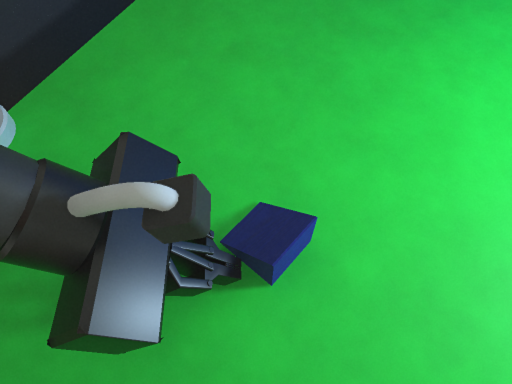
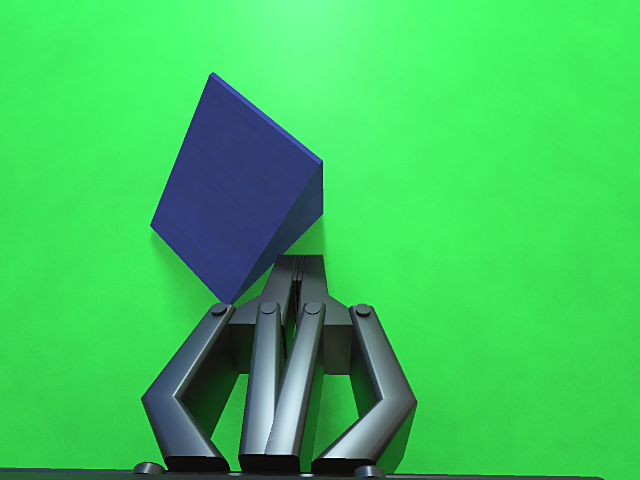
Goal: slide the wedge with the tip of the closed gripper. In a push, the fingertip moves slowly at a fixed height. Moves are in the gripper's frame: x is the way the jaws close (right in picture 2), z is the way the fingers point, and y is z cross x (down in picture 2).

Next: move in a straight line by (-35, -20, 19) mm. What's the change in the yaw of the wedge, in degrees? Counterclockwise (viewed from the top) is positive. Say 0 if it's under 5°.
-32

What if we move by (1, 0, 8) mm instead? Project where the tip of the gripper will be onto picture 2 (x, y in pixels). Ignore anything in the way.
(305, 265)

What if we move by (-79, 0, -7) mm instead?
(113, 285)
